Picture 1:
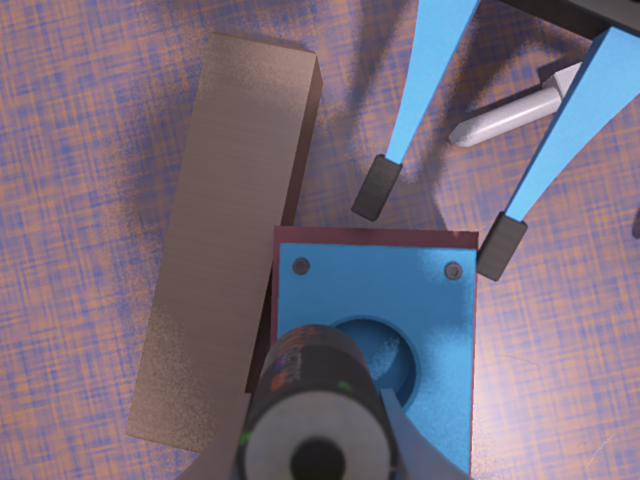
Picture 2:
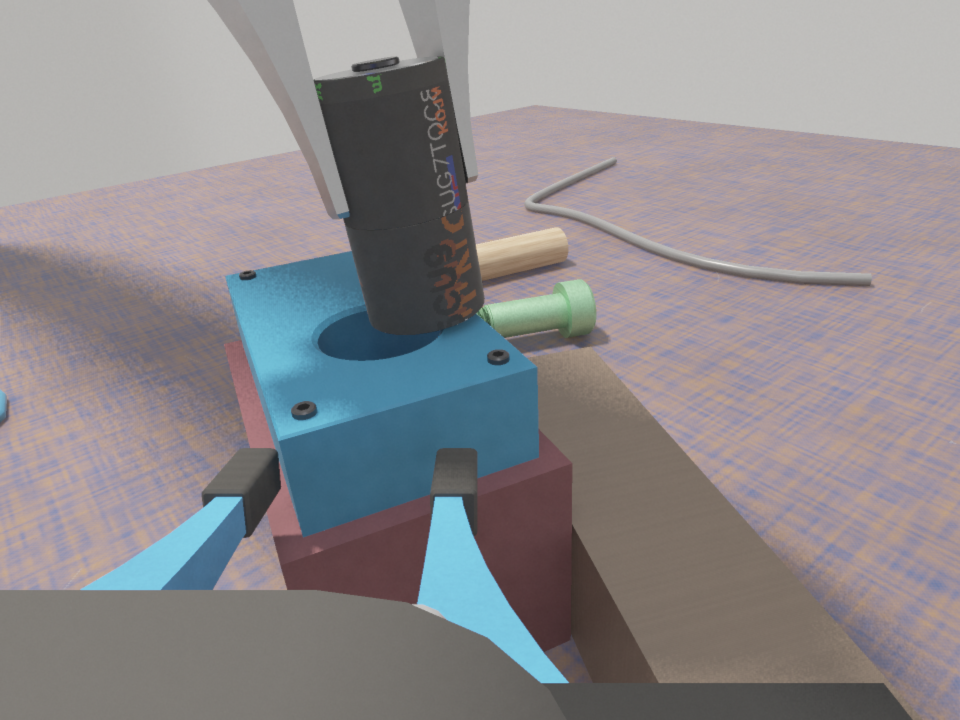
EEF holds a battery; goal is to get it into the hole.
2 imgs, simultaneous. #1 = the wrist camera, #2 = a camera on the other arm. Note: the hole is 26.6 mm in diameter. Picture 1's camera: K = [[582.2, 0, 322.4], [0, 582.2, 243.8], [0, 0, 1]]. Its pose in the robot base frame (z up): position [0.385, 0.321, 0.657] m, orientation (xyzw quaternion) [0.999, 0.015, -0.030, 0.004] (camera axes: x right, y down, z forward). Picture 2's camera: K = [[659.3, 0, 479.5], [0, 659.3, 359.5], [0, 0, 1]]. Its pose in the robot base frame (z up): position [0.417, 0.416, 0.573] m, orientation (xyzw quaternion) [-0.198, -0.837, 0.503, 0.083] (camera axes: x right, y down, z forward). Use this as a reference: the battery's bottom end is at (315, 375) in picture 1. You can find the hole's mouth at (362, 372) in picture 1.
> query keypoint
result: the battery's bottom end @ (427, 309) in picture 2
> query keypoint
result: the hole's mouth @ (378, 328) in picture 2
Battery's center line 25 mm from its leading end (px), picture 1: (316, 410)
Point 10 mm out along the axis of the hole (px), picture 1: (363, 382)
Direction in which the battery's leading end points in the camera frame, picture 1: [-0.02, -0.06, 1.00]
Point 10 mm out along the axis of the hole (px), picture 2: (372, 285)
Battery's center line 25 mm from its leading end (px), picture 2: (404, 199)
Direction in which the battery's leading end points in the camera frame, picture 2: [0.16, 0.87, 0.47]
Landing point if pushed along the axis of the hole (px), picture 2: (428, 314)
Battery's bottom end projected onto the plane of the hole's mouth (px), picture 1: (315, 374)
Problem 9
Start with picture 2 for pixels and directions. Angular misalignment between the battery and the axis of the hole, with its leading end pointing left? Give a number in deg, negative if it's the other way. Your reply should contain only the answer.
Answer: -5
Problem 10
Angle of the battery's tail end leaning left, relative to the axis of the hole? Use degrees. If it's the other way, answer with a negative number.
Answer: +5
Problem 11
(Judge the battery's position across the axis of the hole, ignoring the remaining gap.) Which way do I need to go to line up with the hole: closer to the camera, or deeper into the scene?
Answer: Closer to the camera.
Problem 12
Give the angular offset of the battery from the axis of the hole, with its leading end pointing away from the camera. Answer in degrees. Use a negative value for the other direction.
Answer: -1
